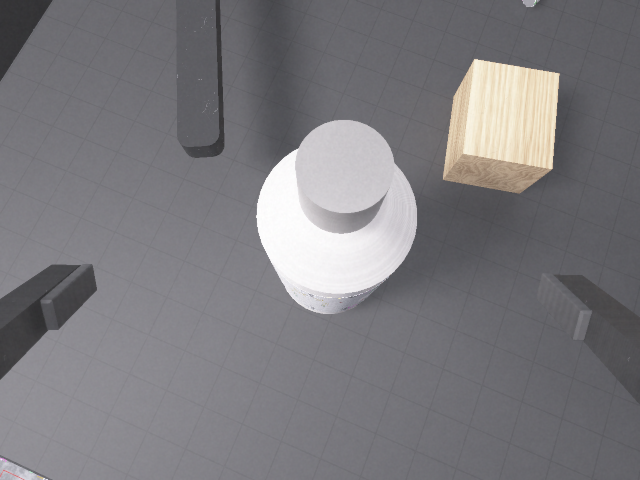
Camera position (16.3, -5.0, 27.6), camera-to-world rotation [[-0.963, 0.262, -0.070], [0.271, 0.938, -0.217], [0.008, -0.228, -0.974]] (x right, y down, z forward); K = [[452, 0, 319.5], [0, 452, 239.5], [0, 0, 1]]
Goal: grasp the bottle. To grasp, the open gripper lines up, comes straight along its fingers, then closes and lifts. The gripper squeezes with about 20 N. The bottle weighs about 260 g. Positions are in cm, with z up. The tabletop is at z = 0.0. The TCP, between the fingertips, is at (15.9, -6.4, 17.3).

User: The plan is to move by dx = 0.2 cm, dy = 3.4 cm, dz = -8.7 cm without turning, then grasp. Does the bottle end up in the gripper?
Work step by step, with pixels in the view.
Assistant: Open fingertips: (207, 390) and (461, 395)
Their height above the table: 8.5 cm
Way in: clear.
Between the pads: nothing. They close 4.5 cm to the side of it.
Answer: No.

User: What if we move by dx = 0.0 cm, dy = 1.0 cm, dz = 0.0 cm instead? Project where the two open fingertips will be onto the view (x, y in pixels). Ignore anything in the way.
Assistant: (103, 320) and (555, 329)

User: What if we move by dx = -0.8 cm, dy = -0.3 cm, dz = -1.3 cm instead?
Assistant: (147, 265) and (539, 273)

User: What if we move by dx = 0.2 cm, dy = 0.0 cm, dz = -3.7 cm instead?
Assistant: (146, 296) and (474, 302)
